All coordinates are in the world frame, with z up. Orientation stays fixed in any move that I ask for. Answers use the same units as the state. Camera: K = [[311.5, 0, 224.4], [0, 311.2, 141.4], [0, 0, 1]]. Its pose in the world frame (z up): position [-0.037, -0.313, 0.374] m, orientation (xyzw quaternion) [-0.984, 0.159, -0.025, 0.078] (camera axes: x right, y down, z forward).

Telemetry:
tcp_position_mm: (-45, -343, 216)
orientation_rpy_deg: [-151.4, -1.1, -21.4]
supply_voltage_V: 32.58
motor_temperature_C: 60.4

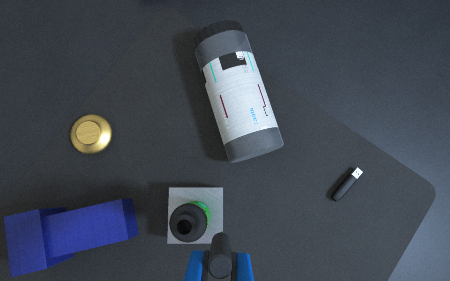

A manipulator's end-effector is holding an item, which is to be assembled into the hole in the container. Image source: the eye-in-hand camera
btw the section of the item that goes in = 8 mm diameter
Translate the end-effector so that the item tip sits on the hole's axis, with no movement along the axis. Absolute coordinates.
(-68, -333, 216)

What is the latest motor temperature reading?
60.4 C

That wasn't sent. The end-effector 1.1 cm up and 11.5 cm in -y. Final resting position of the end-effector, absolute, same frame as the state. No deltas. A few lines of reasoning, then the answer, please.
Now at (-45, -343, 216)
Move by (0, -115, 11)
x: -45 + 0 = -45
y: -343 - 115 = -458
z: 216 + 11 = 227
=> (-45, -458, 227)
